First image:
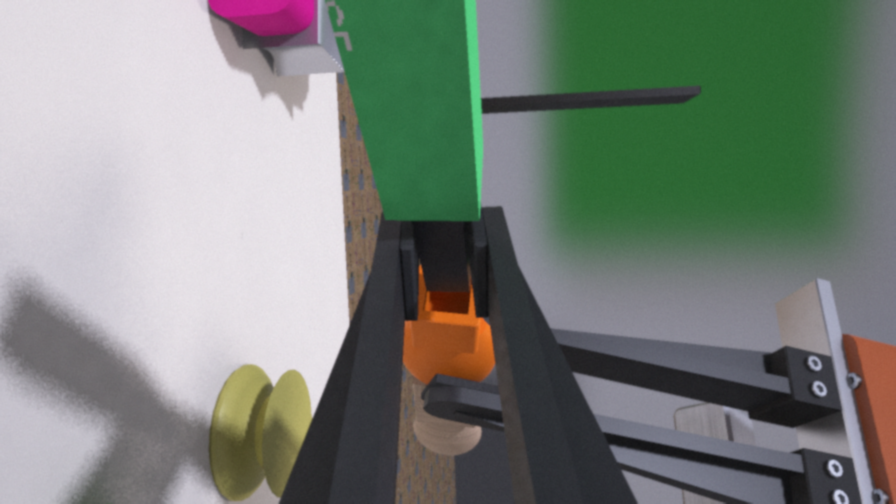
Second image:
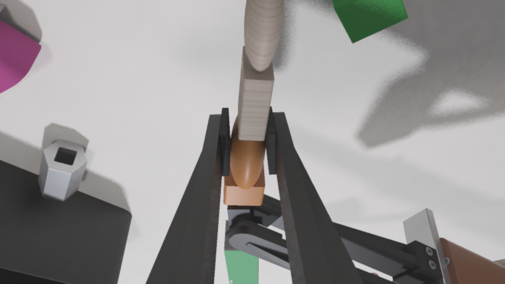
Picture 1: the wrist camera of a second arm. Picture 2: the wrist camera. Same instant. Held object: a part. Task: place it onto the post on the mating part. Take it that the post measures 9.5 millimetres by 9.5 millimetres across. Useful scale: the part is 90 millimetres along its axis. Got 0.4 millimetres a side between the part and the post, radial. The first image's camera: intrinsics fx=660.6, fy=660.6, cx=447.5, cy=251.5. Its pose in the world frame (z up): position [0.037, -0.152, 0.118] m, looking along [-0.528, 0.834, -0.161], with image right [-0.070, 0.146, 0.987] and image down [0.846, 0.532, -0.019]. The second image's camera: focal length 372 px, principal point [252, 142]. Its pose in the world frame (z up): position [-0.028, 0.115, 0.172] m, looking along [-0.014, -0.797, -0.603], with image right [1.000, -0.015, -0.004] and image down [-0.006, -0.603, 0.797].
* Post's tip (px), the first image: [449, 273]
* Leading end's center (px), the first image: [448, 293]
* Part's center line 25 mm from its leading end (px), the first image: [447, 348]
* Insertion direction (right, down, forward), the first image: [-0.08, -0.53, -0.84]
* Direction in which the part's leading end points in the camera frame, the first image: [0.00, -0.62, -0.79]
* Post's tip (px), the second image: [238, 200]
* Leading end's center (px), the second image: [242, 190]
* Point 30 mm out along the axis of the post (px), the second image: [235, 156]
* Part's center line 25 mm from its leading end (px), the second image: [247, 148]
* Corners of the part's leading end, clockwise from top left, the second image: [223, 175], [259, 176], [261, 206], [223, 205]
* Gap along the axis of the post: 6.4 mm
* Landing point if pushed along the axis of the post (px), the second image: [242, 198]
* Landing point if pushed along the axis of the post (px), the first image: [445, 279]
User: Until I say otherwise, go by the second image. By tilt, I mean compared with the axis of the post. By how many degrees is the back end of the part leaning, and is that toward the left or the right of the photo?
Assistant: 7°, toward the right.
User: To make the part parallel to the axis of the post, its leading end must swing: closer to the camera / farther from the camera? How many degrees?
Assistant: 4 deg farther
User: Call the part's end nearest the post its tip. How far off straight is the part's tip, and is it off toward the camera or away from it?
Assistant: 4°, toward the camera
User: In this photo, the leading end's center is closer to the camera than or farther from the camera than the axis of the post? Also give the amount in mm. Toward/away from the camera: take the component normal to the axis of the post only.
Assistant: 0.6 mm farther
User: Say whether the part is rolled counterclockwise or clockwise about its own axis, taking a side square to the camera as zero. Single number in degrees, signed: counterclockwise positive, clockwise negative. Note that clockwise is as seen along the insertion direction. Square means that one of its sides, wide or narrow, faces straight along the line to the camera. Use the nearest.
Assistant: 7
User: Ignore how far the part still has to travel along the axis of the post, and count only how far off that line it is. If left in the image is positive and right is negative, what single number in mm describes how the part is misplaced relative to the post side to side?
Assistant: -1.8 mm
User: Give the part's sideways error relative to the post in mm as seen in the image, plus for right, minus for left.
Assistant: +1.8 mm
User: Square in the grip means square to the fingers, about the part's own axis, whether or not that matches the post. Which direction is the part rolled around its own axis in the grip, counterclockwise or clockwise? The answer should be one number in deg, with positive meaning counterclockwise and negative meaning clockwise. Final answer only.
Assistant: 0
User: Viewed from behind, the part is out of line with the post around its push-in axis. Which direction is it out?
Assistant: Counterclockwise
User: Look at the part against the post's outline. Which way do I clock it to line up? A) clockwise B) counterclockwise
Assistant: A
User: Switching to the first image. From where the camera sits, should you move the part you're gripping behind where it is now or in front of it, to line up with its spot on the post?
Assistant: Behind
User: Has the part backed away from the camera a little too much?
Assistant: No
